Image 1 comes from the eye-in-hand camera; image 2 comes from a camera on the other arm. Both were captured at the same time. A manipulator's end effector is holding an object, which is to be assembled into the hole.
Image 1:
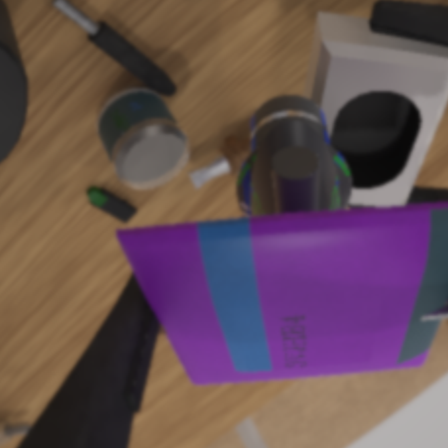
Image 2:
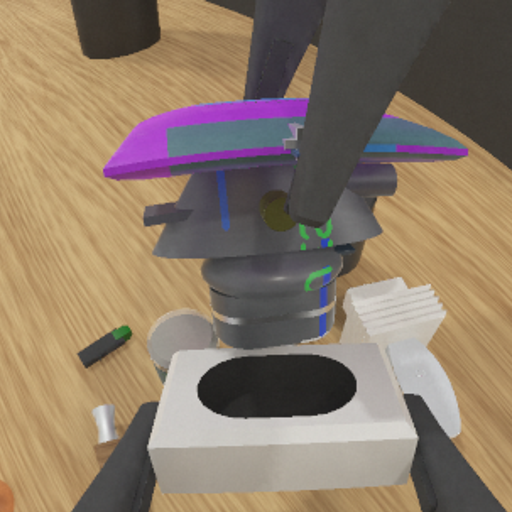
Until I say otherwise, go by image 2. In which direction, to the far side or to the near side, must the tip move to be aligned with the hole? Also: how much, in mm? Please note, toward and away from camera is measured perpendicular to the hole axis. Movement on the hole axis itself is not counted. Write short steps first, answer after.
Image 2: tip at (274, 326), hole at (276, 383)
Image 1: tip at (289, 140), hole at (372, 143)
Let g be the gap along the axis, d the offset away from image 2's camera, and s the offset to the right in image 2
s ≈ 0.0 mm
In image 2 it looks 14.0 mm out along the axis: 0.81 g + 0.59 d = 14.0
In image 1 it looks -19.9 mm across the axis (right is positive): -0.93 d + 0.37 s = -19.9
Solving: g = 1.7 mm, d = 21.4 mm
So: near side, 21.4 mm
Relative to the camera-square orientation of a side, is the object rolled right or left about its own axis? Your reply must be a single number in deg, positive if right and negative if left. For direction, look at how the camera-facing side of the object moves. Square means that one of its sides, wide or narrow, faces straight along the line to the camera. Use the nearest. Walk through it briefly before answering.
Across its tip, its midline runs from (218, 334) to (329, 320)
Square to the camera, that would run from (218, 329) to (331, 325)
So it's rolled about 10° right
So: 10
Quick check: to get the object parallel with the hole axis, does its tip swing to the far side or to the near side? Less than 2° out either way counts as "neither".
near side
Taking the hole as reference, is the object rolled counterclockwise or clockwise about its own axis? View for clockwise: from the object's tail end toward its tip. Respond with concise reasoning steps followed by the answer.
Across its tip, its midline runs from (218, 334) to (329, 320)
Matched to the hole, that would run from (218, 329) to (331, 325)
So it's rolled about 10° counterclockwise
So: counterclockwise
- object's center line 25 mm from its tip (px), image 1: (296, 218)
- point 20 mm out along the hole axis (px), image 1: (383, 202)
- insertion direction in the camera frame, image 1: [-0.02, -0.82, 0.57]
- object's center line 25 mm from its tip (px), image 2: (271, 232)
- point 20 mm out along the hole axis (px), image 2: (273, 297)
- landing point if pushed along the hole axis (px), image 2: (275, 332)
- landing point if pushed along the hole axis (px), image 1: (288, 135)
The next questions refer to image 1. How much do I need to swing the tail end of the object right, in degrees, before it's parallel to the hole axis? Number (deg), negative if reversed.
-2
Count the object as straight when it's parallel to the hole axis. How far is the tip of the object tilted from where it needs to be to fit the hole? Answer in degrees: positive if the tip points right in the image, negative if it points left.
-2°
